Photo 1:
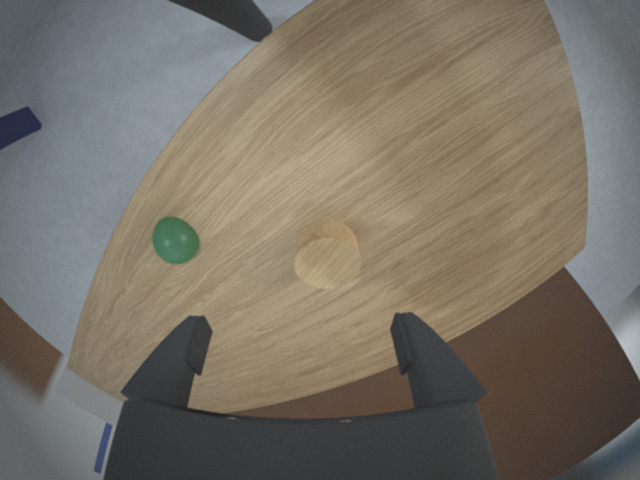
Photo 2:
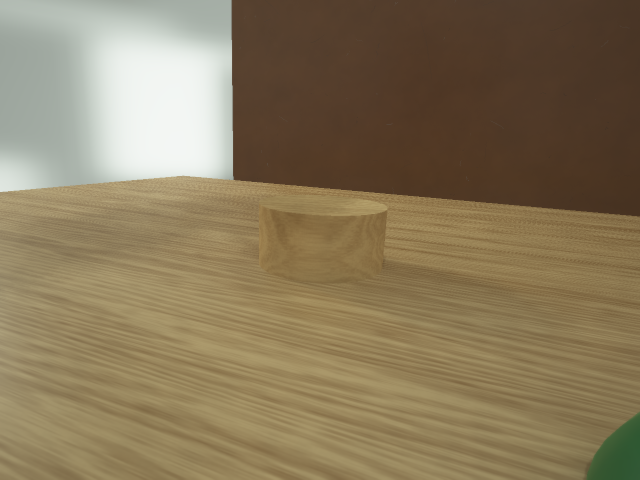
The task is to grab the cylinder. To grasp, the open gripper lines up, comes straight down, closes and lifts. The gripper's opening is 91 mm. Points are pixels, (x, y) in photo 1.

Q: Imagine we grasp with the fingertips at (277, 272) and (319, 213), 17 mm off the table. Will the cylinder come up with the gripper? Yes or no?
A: No
